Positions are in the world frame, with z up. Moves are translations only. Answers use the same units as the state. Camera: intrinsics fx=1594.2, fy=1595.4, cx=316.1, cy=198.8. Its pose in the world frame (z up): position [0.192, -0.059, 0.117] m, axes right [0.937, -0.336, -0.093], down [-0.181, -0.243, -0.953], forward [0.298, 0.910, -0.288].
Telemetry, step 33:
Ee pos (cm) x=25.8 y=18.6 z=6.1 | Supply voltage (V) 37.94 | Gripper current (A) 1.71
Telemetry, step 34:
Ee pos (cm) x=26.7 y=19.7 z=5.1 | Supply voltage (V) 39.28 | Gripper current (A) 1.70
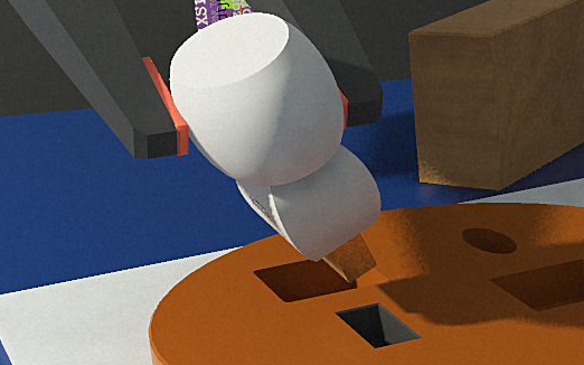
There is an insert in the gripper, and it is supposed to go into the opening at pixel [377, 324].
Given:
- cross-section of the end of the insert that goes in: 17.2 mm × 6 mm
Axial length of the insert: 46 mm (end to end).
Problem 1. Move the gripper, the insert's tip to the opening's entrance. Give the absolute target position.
x=26.7 y=18.4 z=4.3

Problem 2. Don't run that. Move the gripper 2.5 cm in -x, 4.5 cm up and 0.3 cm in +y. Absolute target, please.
x=24.2 y=20.0 z=9.6

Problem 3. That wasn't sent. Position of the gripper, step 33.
x=25.8 y=18.6 z=6.1
